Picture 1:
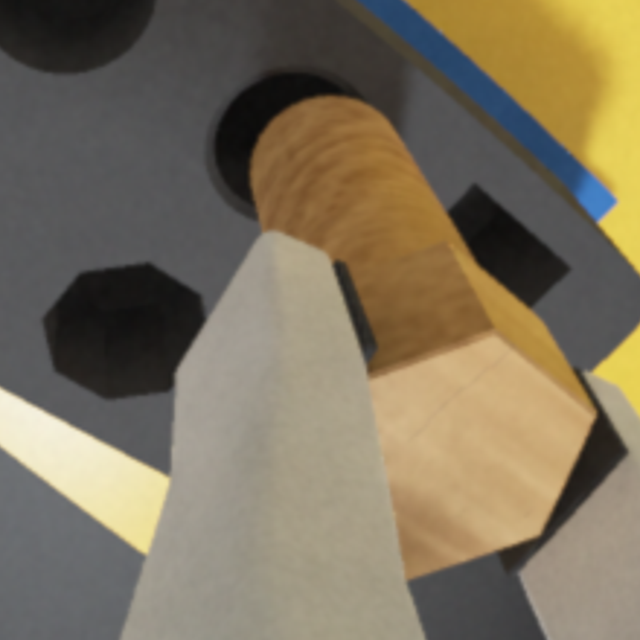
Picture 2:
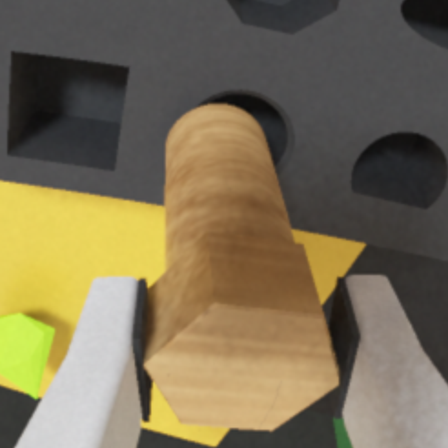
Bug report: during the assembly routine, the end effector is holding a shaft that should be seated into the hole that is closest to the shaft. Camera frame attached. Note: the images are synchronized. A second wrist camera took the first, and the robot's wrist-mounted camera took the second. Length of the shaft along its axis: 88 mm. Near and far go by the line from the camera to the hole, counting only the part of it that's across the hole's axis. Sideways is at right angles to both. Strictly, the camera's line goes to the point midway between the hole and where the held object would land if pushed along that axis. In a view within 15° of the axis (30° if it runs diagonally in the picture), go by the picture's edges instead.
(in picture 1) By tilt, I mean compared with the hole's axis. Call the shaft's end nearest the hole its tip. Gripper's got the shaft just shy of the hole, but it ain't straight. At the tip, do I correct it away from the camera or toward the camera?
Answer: Toward

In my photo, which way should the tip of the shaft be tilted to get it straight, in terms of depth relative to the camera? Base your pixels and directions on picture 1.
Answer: Toward the camera

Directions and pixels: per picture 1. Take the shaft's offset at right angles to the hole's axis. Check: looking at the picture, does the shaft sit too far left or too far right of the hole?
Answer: Too far right

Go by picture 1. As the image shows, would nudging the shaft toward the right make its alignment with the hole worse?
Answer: Yes

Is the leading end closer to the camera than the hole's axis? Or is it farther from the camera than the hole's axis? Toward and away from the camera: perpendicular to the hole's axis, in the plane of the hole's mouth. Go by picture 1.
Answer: farther

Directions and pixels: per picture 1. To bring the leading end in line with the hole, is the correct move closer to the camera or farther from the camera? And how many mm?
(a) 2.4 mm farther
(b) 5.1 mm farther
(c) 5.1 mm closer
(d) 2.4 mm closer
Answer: c
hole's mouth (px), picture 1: (292,148)
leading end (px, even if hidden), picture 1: (326,166)
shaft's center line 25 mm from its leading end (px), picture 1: (350,224)
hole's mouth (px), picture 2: (238,141)
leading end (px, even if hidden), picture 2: (215,146)
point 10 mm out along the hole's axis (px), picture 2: (239,157)
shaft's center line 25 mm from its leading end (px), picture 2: (221,191)
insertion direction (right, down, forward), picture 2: [0.00, -0.66, 0.75]
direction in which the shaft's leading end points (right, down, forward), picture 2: [-0.07, -0.68, 0.73]
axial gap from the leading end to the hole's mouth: 2.6 mm
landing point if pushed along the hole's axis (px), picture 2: (215,143)
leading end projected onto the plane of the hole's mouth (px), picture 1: (323,160)

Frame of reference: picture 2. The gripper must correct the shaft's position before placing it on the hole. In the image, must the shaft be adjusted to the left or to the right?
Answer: To the right

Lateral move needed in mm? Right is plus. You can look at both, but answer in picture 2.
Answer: 6.8 mm
